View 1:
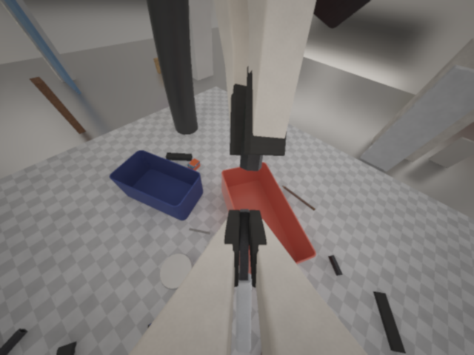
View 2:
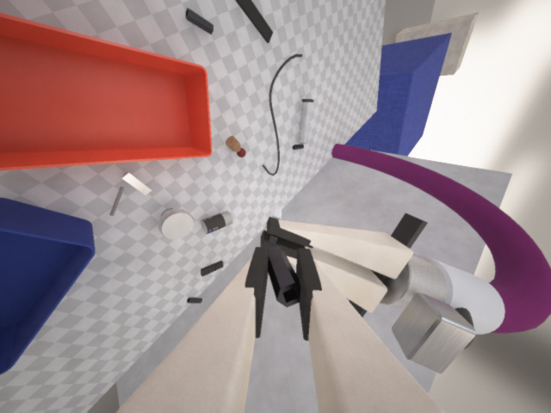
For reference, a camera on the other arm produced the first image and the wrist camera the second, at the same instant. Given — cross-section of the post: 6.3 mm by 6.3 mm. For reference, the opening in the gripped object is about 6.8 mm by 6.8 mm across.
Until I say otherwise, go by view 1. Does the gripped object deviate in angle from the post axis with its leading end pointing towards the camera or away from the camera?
Away

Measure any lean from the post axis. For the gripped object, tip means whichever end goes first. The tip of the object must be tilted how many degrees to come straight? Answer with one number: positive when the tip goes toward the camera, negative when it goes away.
+15°

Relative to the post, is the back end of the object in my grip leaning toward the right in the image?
Yes

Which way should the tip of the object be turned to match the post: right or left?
Right

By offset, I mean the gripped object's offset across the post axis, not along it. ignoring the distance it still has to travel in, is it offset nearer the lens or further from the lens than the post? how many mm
nearer the lens, 1 mm

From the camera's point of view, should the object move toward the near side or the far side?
Toward the far side.
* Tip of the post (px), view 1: (244, 210)
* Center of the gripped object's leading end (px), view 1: (250, 167)
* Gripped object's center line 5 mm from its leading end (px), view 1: (251, 160)
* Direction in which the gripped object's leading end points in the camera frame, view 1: [-0.07, 0.93, 0.37]
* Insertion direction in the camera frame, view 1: [0.00, 0.99, 0.12]
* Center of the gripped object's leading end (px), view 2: (274, 255)
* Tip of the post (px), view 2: (272, 240)
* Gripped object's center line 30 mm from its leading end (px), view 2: (286, 285)
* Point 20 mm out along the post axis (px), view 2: (271, 252)
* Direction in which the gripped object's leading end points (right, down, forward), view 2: [-0.22, -0.27, 0.94]
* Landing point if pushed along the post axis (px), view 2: (275, 237)
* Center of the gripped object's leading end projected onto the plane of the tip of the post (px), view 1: (249, 211)

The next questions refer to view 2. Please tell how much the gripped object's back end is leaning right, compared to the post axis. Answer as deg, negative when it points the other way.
16

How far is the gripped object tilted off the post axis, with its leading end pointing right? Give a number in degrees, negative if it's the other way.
-16
